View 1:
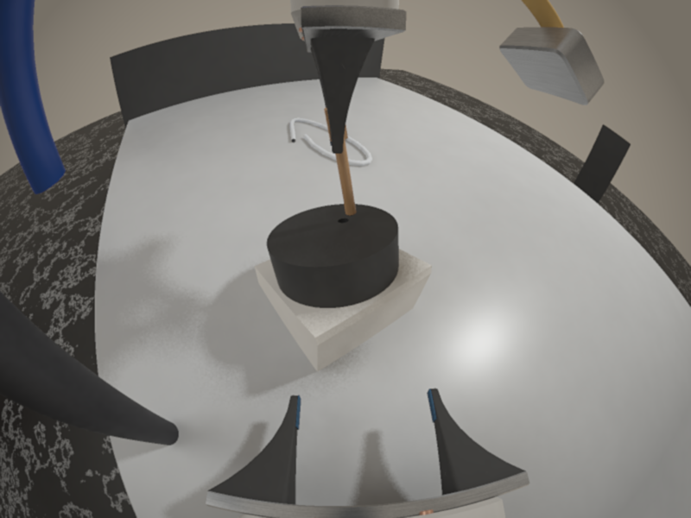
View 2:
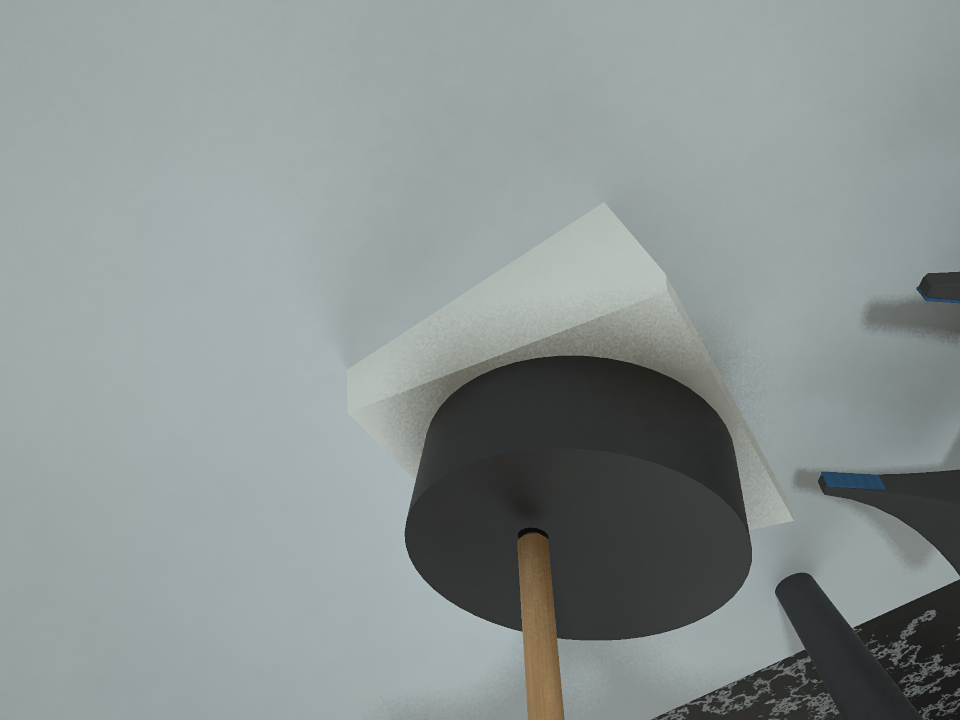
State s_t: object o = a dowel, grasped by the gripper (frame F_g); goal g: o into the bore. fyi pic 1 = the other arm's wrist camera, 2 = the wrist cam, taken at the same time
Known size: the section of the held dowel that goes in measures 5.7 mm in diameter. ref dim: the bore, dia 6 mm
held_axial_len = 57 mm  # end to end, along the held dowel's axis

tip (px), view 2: (532, 537)
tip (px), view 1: (351, 213)
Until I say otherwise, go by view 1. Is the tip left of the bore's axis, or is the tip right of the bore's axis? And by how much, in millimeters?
5 mm right
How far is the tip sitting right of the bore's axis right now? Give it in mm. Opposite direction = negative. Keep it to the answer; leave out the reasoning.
5
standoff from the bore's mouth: 3 mm
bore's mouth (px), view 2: (533, 536)
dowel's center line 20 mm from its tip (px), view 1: (345, 179)
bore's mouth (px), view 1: (343, 220)
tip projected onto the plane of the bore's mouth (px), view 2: (533, 522)
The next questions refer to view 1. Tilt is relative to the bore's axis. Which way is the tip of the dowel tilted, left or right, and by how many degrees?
Right, 2.4 degrees
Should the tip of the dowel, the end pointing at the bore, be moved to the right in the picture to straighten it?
No
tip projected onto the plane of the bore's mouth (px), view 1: (351, 219)
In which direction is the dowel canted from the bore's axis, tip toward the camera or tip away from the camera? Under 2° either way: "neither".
away
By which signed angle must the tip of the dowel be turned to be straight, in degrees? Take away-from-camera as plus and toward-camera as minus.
-8.0°
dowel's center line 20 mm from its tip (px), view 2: (540, 644)
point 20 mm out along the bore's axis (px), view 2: (525, 635)
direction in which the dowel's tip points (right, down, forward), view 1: [0.15, 0.75, 0.64]
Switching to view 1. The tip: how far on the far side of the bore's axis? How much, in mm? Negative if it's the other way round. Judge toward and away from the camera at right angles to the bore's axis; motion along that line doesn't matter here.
0
